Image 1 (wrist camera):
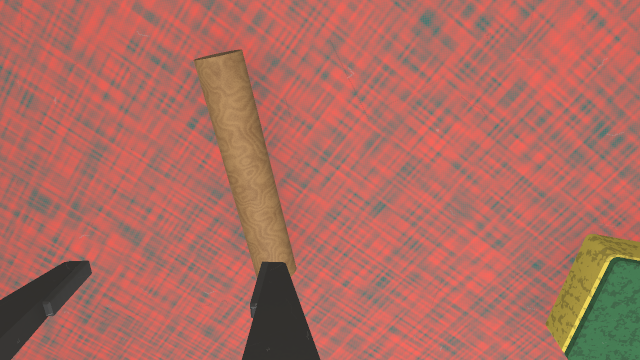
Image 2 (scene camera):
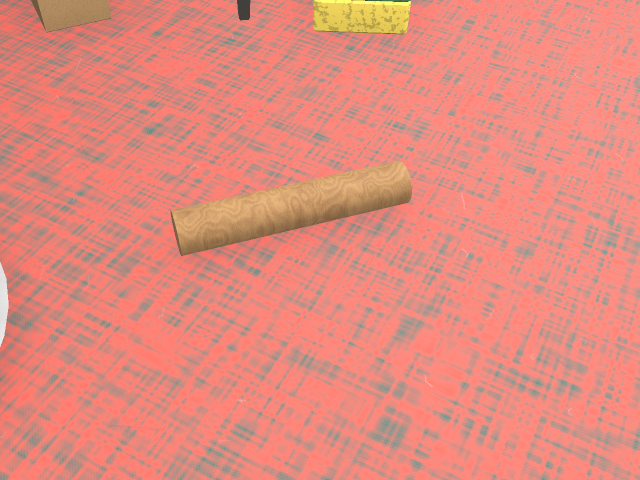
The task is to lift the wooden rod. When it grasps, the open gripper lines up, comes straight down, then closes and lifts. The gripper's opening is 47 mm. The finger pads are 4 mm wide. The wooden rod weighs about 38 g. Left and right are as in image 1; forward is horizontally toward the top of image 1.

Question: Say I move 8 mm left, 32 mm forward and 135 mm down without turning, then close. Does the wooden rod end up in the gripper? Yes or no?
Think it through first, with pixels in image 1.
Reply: Open fingertips: [195, 72] and [283, 70]
Their height above the table: 6 mm
Way in: clear.
The fingers overlap it by 19 mm from their tips.
Width at the pads: 25 mm
Once gripped, the pads press on it about 5° from head-on.
Weight: about 38 g
Center of mass: [250, 173], 56 mm horizontally from the middle of where it's gripped
The pads can hold that.
Answer: Yes

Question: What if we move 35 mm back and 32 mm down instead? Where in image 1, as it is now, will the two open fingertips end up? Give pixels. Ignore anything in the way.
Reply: [154, 298] and [280, 299]

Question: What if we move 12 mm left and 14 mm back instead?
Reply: [57, 306] and [220, 307]

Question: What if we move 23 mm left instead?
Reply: [10, 264] and [178, 265]

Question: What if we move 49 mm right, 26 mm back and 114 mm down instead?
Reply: [301, 191] and [390, 190]
